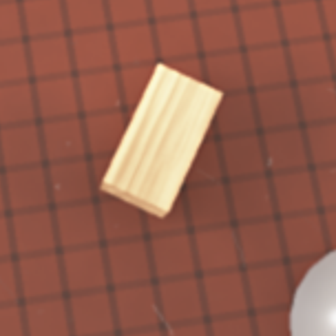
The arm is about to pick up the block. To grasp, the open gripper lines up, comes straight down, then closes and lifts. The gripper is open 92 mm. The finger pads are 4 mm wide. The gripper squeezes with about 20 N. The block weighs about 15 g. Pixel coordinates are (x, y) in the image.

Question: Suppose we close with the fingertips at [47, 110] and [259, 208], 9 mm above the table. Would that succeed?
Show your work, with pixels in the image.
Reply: Way in: clear.
The fingers overlap it by 8 mm from their tips.
Width at the pads: 26 mm
Once gripped, the pads press on it head-on.
Weight: about 15 g
Center of mass: [160, 141], 8 mm horizontally from the middle of where it's gripped
The pads can hold that.
Answer: Yes
